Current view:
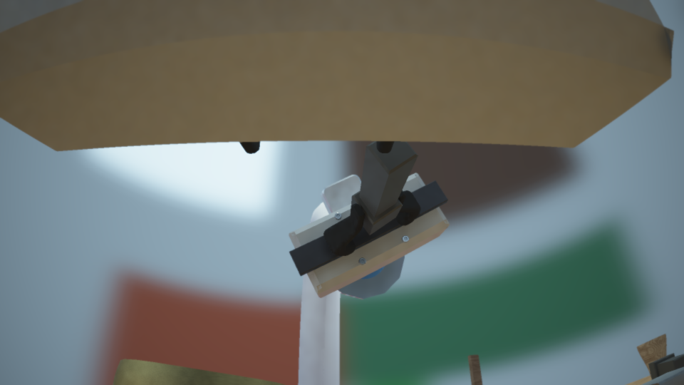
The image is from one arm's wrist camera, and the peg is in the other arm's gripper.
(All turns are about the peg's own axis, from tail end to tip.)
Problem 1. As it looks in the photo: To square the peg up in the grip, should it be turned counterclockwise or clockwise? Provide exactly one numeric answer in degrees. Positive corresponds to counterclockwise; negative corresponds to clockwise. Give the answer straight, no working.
-7.1

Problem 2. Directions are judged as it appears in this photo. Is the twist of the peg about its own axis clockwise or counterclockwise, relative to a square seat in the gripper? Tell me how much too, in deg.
counterclockwise, 7.1°
